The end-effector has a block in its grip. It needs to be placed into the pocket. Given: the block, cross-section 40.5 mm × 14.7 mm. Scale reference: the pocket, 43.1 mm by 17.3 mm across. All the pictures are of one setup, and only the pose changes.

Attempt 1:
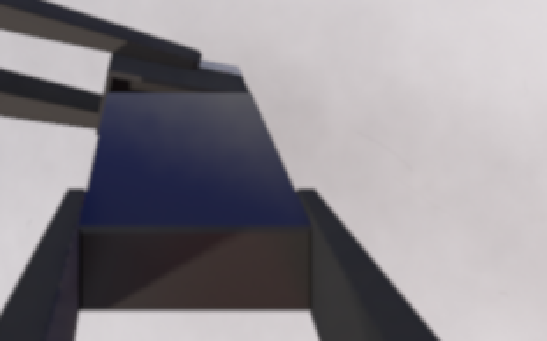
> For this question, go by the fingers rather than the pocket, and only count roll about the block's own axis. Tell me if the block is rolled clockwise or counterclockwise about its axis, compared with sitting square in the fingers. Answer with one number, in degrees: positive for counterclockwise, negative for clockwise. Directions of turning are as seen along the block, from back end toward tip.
0

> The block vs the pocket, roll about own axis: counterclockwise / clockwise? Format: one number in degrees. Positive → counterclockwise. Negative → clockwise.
10

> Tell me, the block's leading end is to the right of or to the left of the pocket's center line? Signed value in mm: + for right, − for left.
1.6

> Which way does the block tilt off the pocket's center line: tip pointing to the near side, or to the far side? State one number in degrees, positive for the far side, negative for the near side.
0

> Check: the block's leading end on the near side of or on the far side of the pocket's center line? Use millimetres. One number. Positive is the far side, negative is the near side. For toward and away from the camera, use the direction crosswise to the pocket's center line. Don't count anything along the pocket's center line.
-7.2

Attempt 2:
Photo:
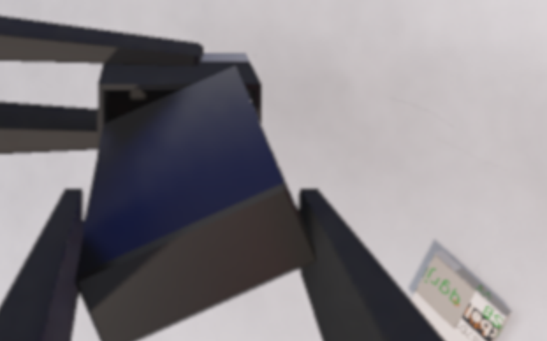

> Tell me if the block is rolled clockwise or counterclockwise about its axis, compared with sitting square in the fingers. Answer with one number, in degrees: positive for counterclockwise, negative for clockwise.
24

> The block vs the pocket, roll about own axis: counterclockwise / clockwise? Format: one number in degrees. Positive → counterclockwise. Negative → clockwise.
24

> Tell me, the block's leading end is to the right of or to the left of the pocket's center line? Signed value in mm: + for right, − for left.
0.1

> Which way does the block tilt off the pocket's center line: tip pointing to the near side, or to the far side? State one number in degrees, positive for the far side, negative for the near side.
0

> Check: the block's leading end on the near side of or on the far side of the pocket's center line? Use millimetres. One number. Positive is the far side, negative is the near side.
-0.9

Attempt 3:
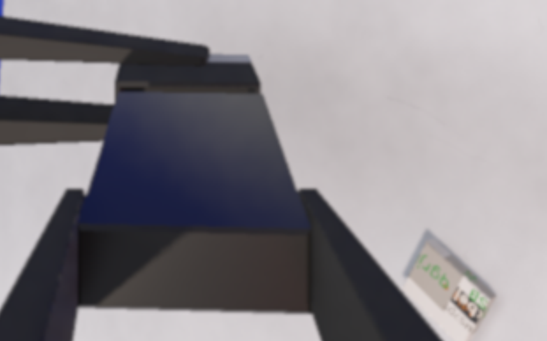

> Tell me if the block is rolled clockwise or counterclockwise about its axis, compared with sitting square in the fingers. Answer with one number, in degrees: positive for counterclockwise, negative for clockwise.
0

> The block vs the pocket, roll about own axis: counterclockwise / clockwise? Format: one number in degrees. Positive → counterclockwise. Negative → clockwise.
0

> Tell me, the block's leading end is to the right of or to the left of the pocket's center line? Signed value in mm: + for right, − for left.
0.8

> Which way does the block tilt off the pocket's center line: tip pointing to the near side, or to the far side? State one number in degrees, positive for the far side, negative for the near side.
0

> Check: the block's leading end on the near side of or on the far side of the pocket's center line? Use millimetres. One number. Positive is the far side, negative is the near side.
-7.4

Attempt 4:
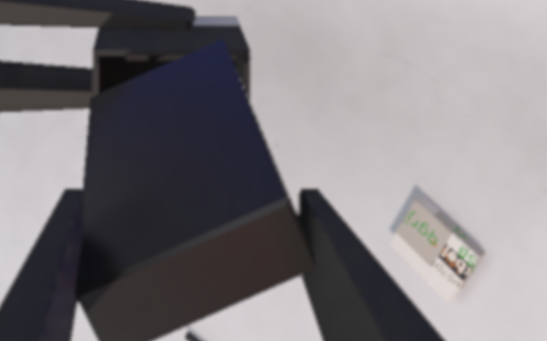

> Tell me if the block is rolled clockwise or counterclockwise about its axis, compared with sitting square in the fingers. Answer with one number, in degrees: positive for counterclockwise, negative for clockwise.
24

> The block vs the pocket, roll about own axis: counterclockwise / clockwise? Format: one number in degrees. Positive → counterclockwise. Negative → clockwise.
24

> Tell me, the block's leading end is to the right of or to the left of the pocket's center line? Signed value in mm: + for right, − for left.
-1.4

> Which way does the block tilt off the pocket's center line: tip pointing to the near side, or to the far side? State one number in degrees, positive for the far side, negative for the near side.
-3

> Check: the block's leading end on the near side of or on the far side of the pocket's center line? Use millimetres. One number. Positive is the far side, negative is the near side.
-2.1

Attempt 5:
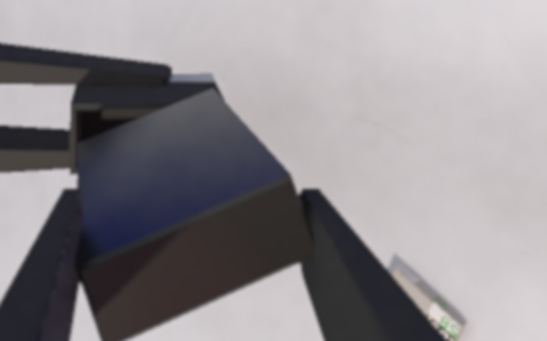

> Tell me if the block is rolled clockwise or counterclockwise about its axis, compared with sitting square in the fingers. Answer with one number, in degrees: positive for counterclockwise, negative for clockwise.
20

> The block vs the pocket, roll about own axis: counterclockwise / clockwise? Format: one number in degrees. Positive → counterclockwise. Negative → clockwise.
20

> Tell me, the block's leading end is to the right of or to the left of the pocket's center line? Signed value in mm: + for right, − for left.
1.9

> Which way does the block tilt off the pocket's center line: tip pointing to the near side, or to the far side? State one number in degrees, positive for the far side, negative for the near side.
3

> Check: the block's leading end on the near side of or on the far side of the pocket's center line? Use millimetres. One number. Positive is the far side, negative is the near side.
-3.5

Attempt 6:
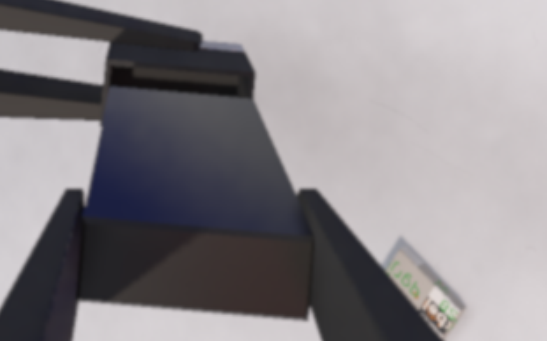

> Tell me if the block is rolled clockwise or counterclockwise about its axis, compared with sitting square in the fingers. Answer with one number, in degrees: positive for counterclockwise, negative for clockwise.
-5

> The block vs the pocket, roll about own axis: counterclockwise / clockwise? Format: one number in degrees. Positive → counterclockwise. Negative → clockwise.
0

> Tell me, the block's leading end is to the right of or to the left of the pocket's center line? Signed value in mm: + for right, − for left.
-0.2

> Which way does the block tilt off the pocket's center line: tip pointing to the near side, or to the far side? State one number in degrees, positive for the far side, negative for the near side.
0

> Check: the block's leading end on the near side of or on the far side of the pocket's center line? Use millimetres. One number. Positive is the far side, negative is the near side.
-0.5

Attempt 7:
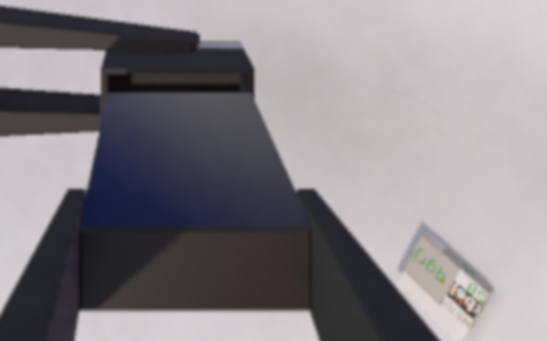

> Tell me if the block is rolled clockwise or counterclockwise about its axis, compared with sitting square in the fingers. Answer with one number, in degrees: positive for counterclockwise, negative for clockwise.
0

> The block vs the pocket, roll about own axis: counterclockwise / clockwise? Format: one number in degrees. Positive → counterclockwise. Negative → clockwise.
0

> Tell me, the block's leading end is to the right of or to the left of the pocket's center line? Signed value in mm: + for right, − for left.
0.0

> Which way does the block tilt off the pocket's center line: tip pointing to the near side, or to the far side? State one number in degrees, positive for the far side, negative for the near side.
0

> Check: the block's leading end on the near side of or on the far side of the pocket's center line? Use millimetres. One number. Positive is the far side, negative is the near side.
0.0
